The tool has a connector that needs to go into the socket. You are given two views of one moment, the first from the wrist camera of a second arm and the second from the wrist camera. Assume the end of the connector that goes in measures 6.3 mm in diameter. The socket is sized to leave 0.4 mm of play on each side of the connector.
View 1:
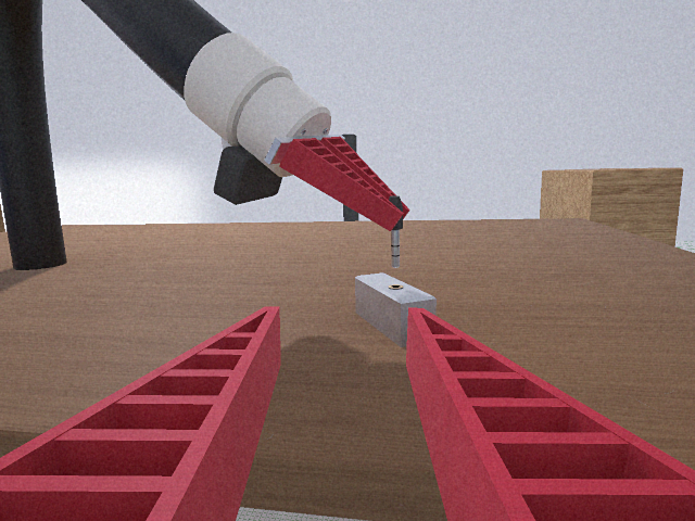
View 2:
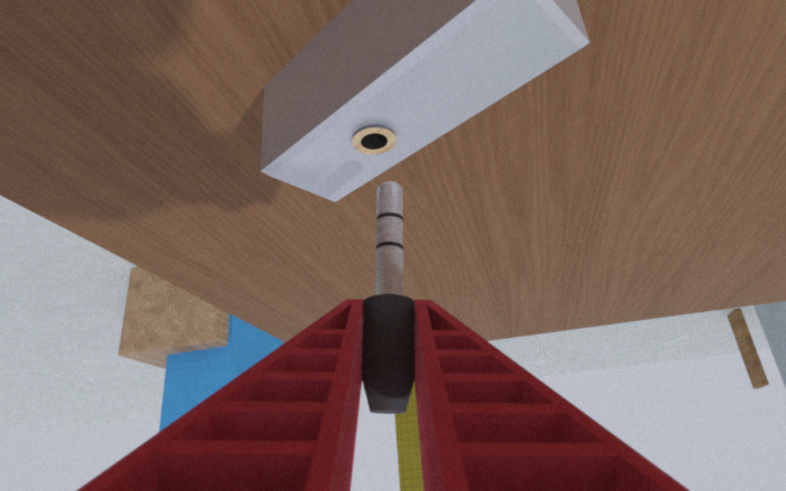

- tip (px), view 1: x=395, y=266
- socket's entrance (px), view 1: x=395, y=286
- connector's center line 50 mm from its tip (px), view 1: x=394, y=201
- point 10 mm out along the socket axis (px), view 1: x=395, y=273
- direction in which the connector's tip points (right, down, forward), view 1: [0.04, 0.96, 0.27]
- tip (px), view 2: x=390, y=186
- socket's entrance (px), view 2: x=374, y=141
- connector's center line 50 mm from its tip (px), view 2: x=388, y=393
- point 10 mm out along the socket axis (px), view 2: x=376, y=173
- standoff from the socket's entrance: 14 mm
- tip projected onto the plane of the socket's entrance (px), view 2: x=386, y=138
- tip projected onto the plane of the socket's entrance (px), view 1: x=395, y=285
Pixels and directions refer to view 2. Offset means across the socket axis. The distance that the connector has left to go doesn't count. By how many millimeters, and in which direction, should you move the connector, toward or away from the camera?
1 mm away from the camera
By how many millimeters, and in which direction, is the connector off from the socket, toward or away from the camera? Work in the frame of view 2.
1 mm toward the camera
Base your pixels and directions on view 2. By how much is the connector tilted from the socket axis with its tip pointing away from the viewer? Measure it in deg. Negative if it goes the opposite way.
-1
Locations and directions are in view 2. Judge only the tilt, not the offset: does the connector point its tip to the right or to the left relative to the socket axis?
right
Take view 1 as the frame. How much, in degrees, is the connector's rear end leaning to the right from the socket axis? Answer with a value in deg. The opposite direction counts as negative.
0
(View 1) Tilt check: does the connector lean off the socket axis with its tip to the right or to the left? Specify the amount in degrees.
0 degrees
